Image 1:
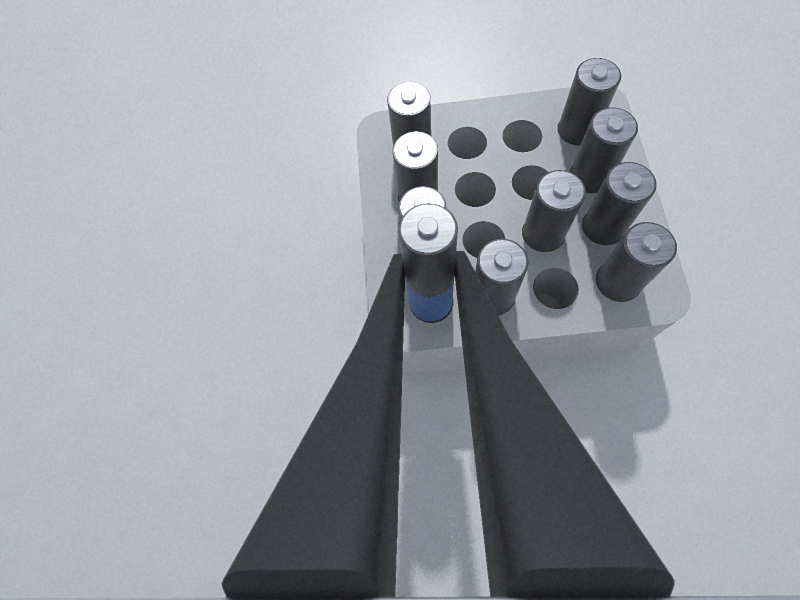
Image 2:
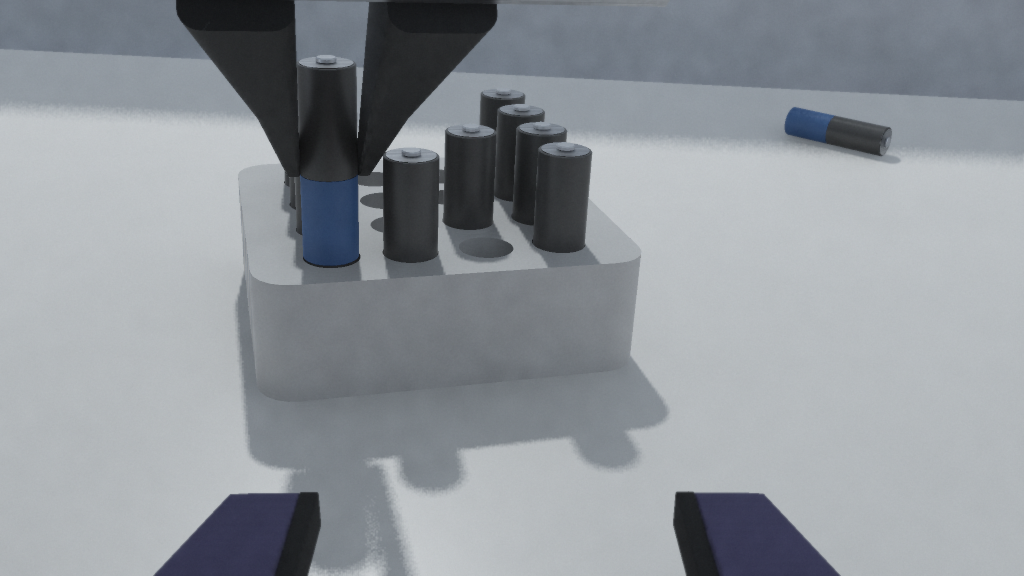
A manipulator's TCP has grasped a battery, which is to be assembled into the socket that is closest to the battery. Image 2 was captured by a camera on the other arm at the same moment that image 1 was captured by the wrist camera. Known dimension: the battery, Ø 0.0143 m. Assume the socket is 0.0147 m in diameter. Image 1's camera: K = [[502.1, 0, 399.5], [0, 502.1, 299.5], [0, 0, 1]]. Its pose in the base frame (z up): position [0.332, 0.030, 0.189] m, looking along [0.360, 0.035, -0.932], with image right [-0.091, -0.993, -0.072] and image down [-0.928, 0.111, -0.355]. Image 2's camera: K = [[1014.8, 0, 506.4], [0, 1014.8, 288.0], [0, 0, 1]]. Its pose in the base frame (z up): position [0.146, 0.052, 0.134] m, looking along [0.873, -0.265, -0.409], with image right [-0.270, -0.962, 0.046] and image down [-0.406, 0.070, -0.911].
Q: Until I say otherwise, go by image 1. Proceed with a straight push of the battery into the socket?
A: Yes. It's lined up and straight, so push it straight in.
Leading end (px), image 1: (430, 301)
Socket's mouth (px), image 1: (431, 301)
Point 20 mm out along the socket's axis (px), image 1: (430, 278)
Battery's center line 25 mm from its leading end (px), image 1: (429, 270)
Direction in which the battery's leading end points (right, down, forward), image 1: [0.07, 0.35, 0.93]
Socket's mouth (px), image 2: (331, 256)
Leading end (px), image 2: (331, 256)
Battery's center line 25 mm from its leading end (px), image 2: (328, 163)
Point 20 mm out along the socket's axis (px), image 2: (329, 183)
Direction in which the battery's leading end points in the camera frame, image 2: [-0.05, 0.91, 0.41]
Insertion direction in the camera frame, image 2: [-0.05, 0.91, 0.41]
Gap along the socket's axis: 0.2 mm
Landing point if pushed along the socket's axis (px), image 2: (331, 256)
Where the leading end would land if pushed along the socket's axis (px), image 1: (430, 301)
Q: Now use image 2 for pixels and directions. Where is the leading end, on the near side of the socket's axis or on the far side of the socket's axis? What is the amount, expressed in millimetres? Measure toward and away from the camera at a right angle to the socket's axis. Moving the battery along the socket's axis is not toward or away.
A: 0.1 mm to the far side
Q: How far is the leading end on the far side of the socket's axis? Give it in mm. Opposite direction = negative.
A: 0.1
